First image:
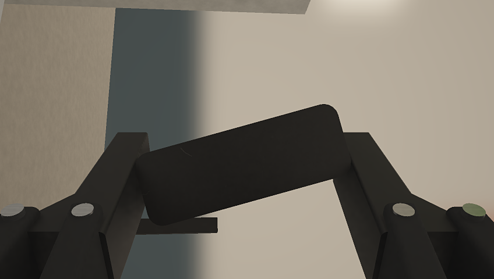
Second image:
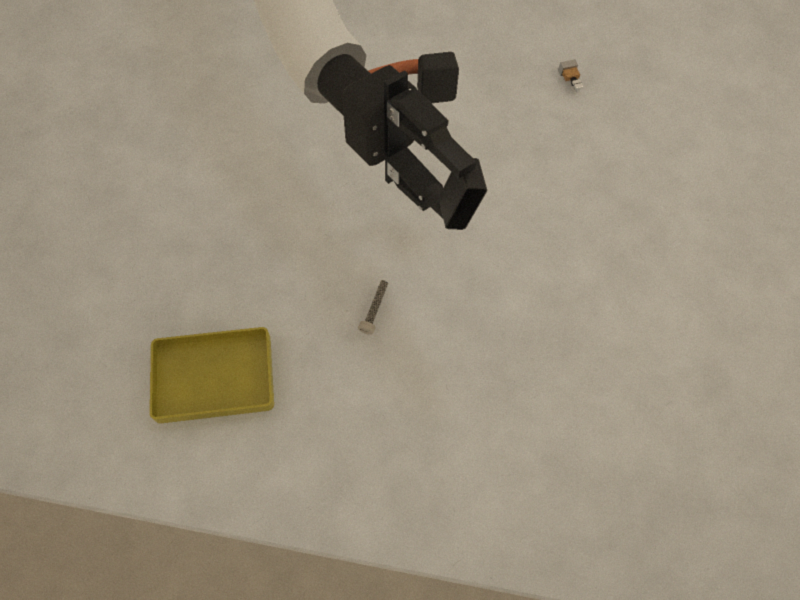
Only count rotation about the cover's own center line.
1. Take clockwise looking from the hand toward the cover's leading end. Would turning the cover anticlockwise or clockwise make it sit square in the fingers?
Clockwise
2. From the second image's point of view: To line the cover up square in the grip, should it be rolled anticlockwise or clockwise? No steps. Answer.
Anticlockwise
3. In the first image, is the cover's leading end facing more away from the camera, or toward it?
Away
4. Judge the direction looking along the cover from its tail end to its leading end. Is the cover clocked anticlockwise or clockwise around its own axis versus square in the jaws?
Anticlockwise
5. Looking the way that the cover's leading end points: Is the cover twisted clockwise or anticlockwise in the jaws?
Anticlockwise
